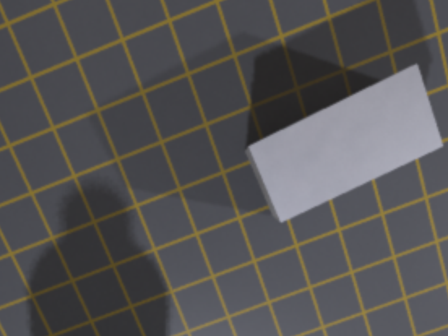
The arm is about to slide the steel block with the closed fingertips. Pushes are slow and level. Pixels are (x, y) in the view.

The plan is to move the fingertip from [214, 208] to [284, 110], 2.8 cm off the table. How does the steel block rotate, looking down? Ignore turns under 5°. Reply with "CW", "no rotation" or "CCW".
CW
